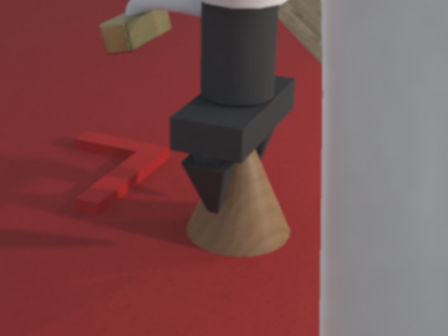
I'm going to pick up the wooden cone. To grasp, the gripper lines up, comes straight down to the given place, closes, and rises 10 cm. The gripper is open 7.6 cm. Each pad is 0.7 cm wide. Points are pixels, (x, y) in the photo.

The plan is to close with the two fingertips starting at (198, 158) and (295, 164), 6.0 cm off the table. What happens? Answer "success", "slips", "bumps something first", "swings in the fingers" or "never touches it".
success
